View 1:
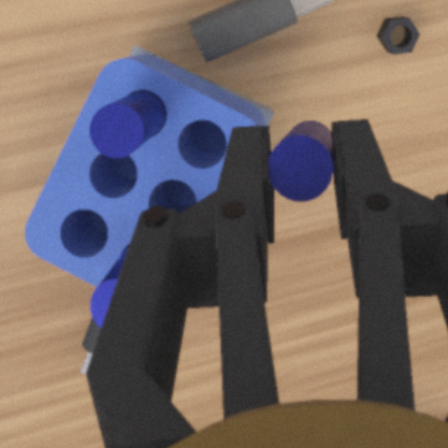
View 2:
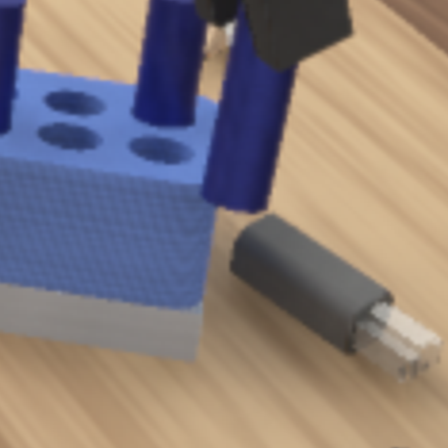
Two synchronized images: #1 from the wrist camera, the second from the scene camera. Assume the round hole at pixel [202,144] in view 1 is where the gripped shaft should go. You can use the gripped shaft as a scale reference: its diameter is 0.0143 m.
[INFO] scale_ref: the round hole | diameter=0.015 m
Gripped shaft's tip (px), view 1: [310, 144]
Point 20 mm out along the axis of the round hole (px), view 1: [192, 157]
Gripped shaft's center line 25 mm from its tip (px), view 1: [306, 153]
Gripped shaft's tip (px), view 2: [233, 200]
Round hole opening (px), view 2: [161, 150]
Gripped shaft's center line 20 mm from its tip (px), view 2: [252, 110]
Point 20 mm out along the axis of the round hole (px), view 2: [173, 66]
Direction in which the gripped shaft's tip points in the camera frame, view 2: [-0.15, 0.96, 0.23]
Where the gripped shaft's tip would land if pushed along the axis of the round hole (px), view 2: [231, 214]
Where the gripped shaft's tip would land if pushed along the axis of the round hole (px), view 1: [310, 142]
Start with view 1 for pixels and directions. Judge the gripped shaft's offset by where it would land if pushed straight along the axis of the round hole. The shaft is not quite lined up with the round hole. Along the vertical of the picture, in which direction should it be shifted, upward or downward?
Downward
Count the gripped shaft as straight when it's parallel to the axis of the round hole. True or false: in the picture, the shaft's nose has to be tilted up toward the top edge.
True
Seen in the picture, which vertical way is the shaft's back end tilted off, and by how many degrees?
Up, 5°
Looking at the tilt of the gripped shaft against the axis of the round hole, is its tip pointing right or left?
Right
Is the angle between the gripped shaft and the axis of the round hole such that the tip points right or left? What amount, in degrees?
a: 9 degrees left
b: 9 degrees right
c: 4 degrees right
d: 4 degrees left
c
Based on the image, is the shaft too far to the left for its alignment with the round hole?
No
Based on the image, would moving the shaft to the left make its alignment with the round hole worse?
No
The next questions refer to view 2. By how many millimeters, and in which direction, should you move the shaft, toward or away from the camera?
28.3 mm away from the camera
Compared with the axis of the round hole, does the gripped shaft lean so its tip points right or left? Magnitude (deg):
3 degrees left
